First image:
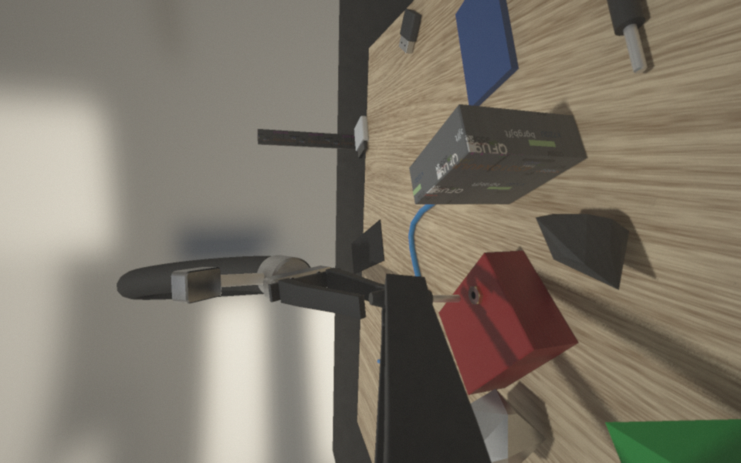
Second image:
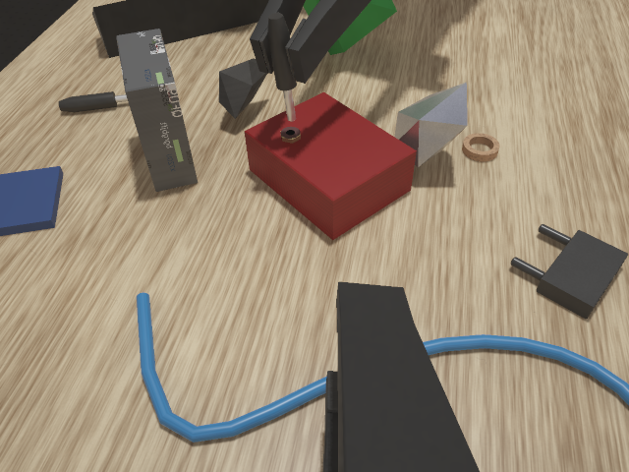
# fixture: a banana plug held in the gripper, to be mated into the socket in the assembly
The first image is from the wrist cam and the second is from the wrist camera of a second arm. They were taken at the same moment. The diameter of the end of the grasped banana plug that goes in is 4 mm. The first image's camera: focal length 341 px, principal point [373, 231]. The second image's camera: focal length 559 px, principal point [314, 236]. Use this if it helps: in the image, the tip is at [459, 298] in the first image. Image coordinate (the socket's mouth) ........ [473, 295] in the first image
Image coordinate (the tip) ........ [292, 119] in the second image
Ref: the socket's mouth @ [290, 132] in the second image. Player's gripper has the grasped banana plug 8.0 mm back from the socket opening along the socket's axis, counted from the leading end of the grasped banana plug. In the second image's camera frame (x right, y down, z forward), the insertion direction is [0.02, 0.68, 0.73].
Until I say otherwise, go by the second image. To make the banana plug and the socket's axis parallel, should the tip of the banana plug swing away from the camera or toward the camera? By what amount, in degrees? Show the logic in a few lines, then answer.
Tip at [292, 119]
30 mm back along its center line: [282, 60]
If it were straight, that would be at [288, 61]
The difference has a component of 1.5 px away from the camera
At about 1.21 px/mm, that's 1.5 / 1.21 = 1.2 mm
Its tail end leans asin(1.2 / 30) = 2° that way, so its tip points toward the camera
Answer: Away, 2°
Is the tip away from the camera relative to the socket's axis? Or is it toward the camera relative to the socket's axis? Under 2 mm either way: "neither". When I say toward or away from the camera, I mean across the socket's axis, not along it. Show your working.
The second image: tip at [292, 119], socket at [290, 132]
The first image: tip at [459, 298], socket at [473, 295]
Let g be the gap along the axis, d the offset away from the second image's camera, and s the offset to the right in the second image
s ≈ 1.1 mm
In the second image it looks 5.7 mm out along the axis: 0.8 g + 0.59 d = 5.7
In the first image it looks 7.5 mm out along the axis: 0.84 g - 0.54 d + 0.09 s = 7.5
Solving: g = 8.0 mm, d = -1.2 mm
Answer: neither
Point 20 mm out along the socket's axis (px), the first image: [439, 298]
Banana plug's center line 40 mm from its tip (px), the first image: [388, 298]
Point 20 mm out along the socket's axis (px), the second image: [288, 96]
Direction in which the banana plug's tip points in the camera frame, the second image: [0.11, 0.70, 0.70]
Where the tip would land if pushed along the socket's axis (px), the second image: [292, 133]
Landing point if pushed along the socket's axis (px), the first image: [472, 297]
